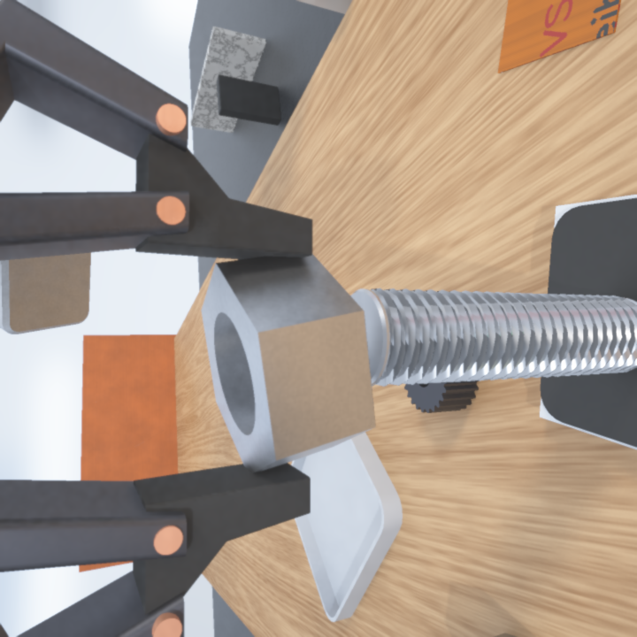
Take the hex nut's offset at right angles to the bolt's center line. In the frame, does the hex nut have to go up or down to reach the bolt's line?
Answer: It has to go up in the frame.

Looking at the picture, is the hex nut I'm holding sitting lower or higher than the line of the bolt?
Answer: lower

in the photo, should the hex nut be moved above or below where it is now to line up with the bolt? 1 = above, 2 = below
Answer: 1

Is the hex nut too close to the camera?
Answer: Yes.

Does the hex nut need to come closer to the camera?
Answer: No.

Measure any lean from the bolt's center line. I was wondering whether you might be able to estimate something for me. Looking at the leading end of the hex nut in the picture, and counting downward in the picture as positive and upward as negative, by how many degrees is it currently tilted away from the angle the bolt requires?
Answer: -11°

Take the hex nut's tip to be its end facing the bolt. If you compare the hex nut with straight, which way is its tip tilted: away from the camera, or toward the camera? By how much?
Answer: Away from the camera, 2 degrees
